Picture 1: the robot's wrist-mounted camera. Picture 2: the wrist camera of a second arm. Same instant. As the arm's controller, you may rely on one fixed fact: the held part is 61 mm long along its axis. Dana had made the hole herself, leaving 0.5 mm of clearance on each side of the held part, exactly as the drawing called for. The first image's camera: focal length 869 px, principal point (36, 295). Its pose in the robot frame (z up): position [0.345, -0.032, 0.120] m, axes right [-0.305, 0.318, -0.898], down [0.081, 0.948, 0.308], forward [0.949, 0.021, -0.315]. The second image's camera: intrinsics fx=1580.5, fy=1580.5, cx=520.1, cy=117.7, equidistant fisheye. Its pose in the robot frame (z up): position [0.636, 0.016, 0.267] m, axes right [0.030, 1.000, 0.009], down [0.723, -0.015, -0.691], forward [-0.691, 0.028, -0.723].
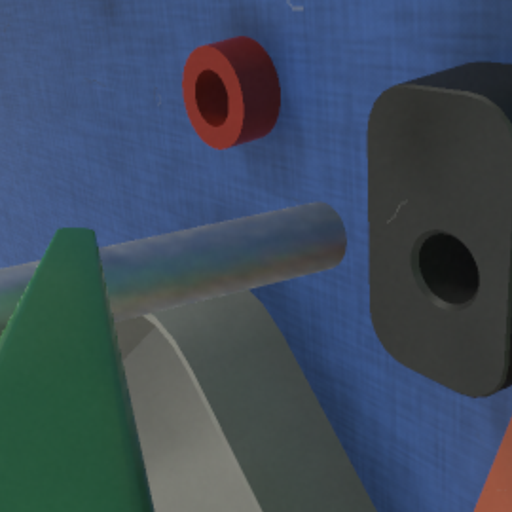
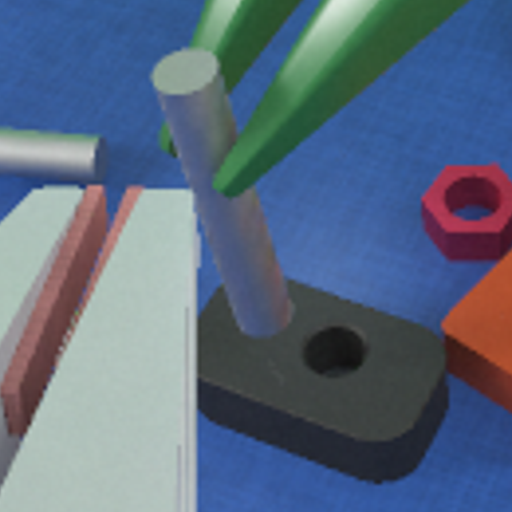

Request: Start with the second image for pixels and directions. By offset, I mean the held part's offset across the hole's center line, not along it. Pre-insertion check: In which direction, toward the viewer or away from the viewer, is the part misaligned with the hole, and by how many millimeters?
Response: Toward the viewer, 1.7 mm
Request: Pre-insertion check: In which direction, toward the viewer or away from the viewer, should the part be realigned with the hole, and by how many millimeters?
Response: Away from the viewer, 1.7 mm
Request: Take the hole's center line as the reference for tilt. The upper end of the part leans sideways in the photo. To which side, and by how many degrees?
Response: Left, 5°
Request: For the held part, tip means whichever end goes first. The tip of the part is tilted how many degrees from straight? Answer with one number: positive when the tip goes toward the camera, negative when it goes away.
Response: +3°
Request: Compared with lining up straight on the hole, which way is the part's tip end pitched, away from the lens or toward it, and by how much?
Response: Toward the lens, 3°
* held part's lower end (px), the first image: (322, 235)
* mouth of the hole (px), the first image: (443, 270)
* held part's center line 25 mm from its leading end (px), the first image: (187, 266)
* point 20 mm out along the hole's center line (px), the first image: (345, 309)
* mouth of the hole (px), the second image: (335, 348)
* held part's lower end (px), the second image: (264, 314)
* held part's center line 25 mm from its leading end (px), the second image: (234, 224)
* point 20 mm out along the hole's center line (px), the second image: (326, 286)
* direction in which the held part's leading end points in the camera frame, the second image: [0.09, 0.71, 0.69]
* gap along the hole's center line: 16.8 mm
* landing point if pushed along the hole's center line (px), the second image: (274, 366)
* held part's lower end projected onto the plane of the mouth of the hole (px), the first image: (403, 206)
